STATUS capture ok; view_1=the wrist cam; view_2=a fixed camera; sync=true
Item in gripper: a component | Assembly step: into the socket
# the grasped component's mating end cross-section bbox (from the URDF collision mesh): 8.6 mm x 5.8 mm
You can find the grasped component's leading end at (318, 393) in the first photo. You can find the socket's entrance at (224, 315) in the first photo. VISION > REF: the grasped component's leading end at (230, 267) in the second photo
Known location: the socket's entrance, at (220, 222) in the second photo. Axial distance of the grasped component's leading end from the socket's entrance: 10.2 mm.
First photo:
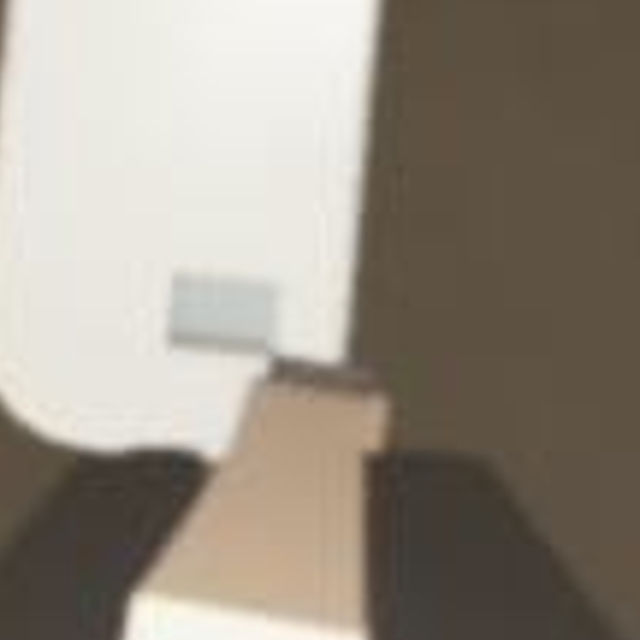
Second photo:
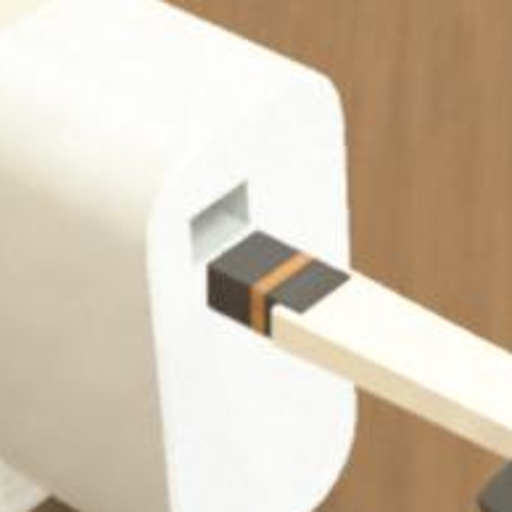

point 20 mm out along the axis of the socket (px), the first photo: (210, 353)
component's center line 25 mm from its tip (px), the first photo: (302, 449)
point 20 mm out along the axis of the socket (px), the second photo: (354, 291)
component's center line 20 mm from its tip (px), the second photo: (376, 340)
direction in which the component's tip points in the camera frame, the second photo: [-0.76, -0.35, 0.54]
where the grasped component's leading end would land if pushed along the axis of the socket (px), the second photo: (162, 232)
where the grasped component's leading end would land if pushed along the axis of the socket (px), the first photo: (319, 372)

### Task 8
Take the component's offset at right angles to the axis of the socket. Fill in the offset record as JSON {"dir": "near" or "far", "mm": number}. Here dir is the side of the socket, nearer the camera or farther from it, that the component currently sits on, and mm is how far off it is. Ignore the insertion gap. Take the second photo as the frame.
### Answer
{"dir": "near", "mm": 9.2}

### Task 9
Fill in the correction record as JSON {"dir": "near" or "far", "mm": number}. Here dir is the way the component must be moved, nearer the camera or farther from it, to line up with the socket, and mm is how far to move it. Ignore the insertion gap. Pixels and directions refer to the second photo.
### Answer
{"dir": "far", "mm": 9.2}

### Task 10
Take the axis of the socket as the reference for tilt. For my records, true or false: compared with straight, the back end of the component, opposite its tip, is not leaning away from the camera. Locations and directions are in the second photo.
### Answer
False

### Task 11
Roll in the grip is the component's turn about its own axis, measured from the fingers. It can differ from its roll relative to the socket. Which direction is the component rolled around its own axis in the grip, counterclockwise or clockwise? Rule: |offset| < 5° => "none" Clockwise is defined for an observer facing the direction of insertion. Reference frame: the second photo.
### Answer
clockwise

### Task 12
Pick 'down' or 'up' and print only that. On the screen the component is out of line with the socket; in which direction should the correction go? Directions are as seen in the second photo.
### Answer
up

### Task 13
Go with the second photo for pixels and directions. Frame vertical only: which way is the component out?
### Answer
Toward the bottom

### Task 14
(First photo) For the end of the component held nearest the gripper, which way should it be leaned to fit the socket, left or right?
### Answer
right
